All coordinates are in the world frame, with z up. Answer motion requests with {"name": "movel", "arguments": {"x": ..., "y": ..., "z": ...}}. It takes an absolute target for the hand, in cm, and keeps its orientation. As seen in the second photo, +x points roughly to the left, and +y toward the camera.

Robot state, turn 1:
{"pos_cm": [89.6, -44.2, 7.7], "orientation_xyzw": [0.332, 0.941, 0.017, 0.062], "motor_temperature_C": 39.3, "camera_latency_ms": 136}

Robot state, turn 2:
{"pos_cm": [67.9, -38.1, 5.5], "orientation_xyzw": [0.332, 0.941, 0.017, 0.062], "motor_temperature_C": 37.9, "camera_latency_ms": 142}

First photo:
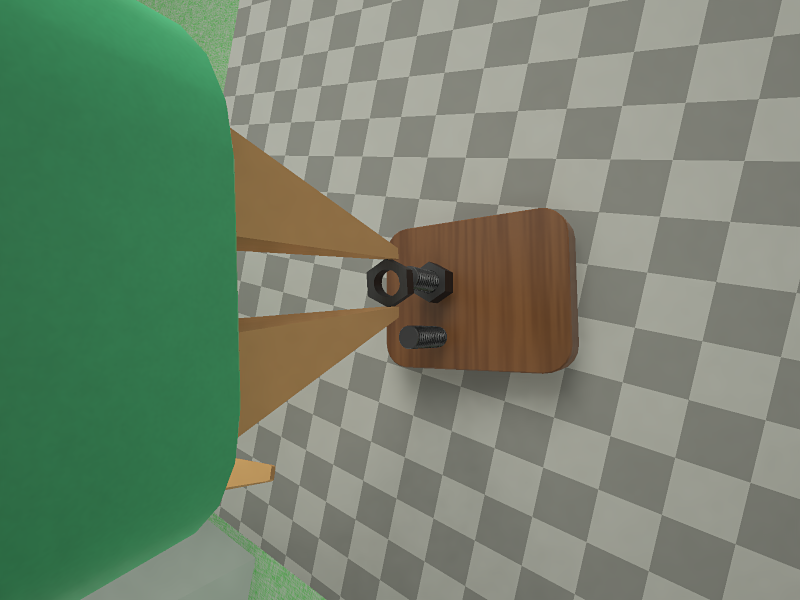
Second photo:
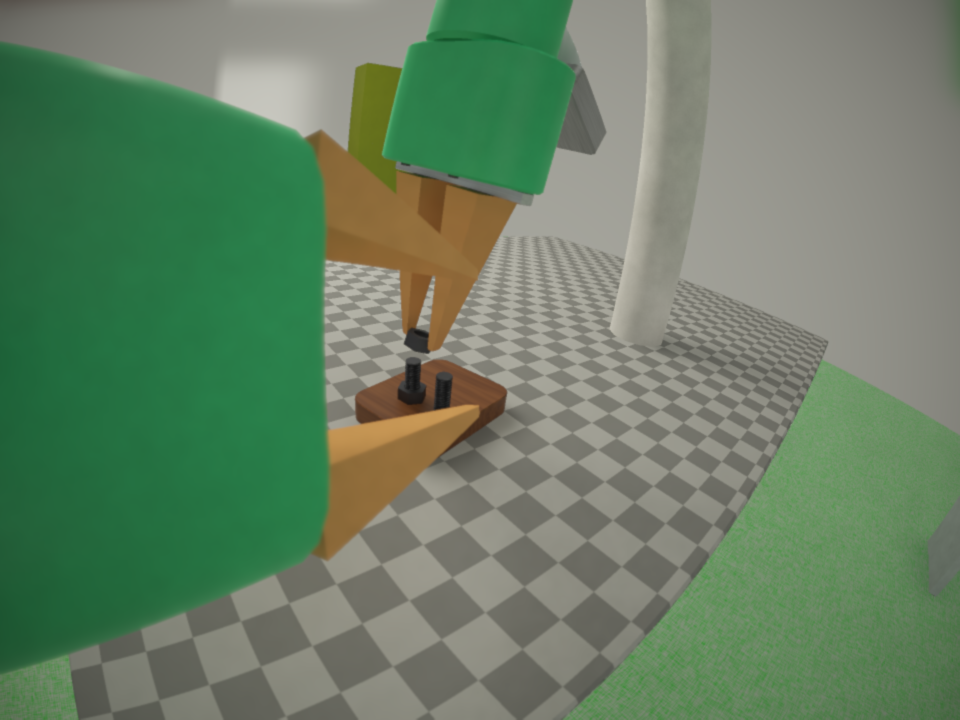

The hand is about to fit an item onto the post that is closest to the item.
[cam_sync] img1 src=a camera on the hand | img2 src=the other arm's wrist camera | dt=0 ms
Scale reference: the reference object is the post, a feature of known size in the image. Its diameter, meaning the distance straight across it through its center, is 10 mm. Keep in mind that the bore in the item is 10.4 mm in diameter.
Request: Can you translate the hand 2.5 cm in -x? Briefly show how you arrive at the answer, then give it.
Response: Now at [67.9, -38.1, 5.5]
Move by [-2.5, 0.0, 0.0]
x: 67.9 - 2.5 = 65.4
y: -38.1 + 0.0 = -38.1
z: 5.5 + 0.0 = 5.5
Answer: {"name": "movel", "arguments": {"x": 65.4, "y": -38.1, "z": 5.5}}
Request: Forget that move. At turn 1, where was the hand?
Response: [89.6, -44.2, 7.7]
